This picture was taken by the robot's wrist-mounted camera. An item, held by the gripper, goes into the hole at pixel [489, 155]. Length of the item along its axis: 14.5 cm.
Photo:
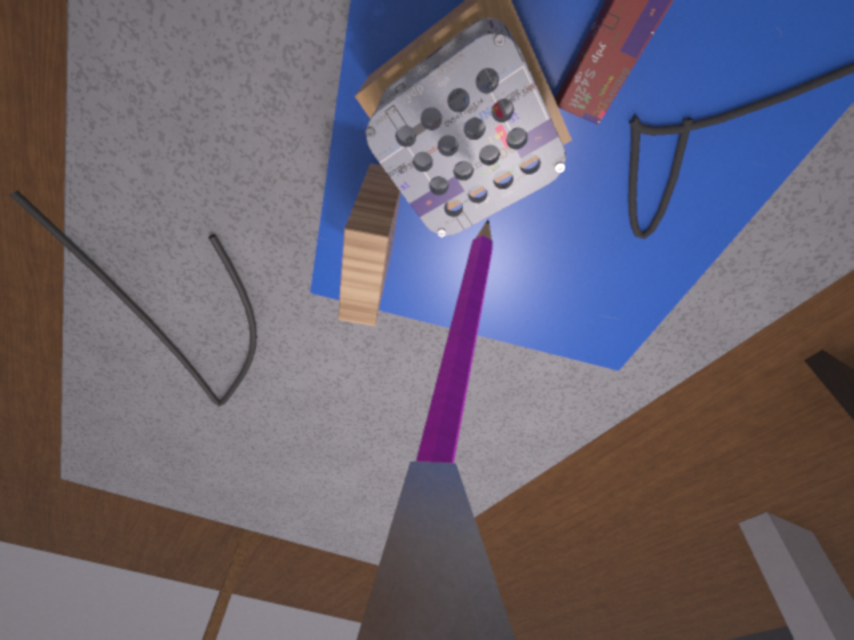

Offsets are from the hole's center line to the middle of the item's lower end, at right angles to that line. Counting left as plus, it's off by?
4.2 mm
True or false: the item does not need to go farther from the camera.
True
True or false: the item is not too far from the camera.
False
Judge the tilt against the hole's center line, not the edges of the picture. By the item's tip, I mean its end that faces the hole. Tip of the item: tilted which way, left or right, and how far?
9° to the right
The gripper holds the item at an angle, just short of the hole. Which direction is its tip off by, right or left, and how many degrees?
Right, 9 degrees
